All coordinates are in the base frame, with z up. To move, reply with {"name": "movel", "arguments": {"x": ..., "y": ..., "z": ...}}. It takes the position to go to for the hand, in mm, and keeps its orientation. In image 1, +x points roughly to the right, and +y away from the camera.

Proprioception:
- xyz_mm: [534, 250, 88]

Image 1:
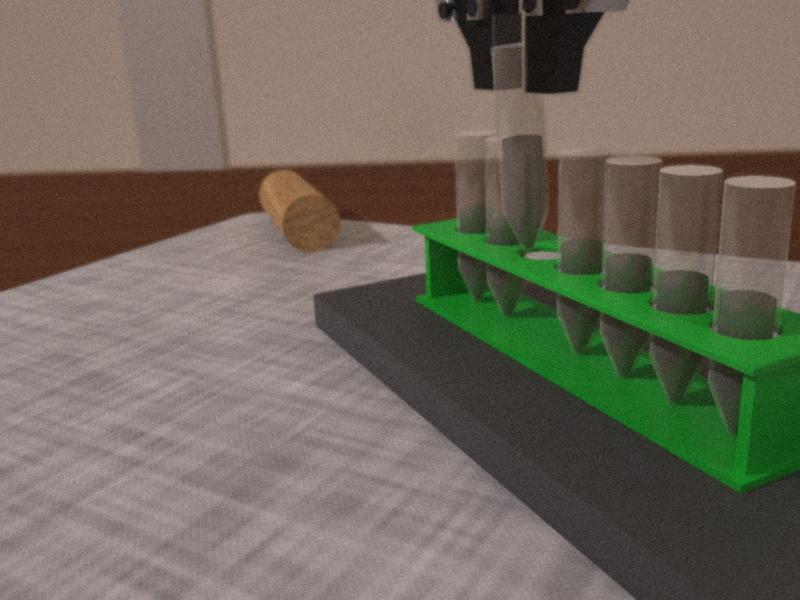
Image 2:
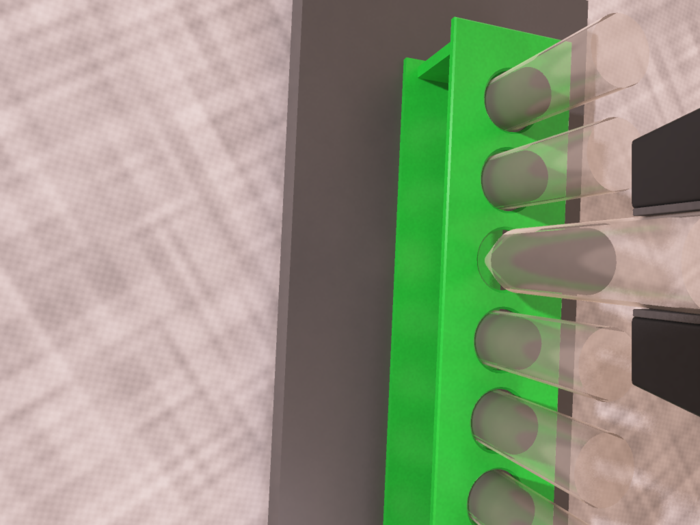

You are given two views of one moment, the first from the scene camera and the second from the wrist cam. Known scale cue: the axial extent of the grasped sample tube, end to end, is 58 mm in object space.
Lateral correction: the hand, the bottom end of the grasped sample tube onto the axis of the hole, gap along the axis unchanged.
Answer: {"name": "movel", "arguments": {"x": 538, "y": 253, "z": 88}}
